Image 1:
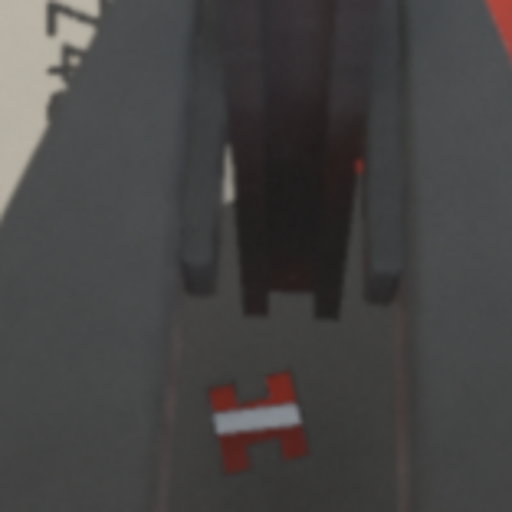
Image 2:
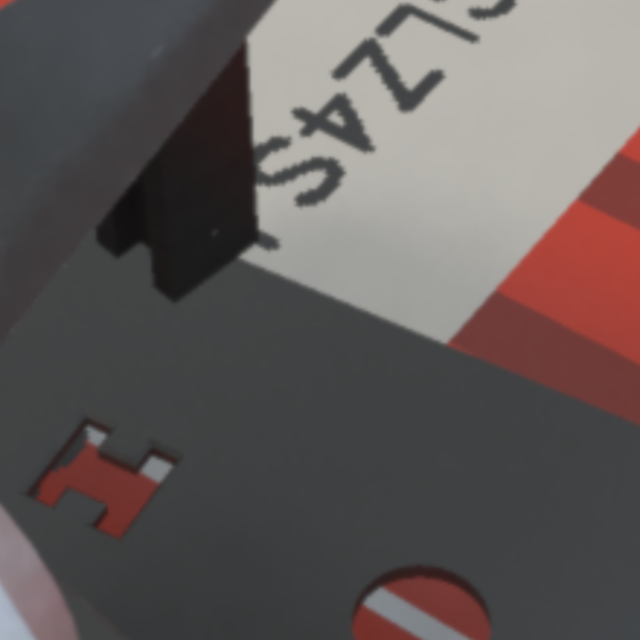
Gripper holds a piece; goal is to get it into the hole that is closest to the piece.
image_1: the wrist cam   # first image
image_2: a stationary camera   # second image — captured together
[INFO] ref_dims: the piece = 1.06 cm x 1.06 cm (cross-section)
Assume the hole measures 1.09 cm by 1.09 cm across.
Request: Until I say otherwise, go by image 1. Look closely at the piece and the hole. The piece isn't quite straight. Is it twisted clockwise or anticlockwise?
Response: clockwise
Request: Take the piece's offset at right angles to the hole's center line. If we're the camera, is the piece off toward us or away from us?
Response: away from us
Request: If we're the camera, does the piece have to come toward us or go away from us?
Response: toward us
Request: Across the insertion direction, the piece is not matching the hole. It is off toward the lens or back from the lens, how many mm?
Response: Back from the lens, 8.7 mm.
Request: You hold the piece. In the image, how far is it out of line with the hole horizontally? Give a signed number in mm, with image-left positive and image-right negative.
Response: -4.3 mm
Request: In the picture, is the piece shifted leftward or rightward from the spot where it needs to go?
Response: It's shifted rightward.
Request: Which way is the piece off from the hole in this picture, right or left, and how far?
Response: Right, 4.3 mm
